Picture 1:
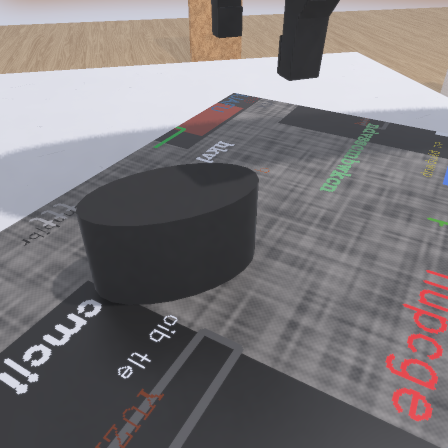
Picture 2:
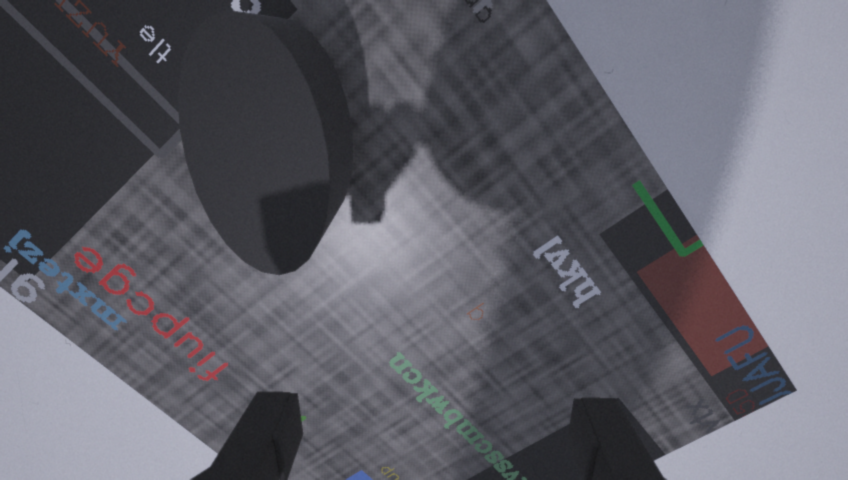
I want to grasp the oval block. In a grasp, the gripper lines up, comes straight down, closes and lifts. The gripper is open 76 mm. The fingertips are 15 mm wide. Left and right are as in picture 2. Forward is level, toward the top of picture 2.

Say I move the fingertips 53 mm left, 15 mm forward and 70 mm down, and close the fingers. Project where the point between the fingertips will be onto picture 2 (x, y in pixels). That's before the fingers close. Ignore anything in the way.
[306, 258]

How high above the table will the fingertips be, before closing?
14 mm

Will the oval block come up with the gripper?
No

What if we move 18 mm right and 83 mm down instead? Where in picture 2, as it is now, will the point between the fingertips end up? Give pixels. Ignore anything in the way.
[475, 278]

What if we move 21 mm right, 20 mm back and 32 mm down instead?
[492, 393]

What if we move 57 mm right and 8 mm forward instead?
[644, 396]

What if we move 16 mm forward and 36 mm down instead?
[435, 302]
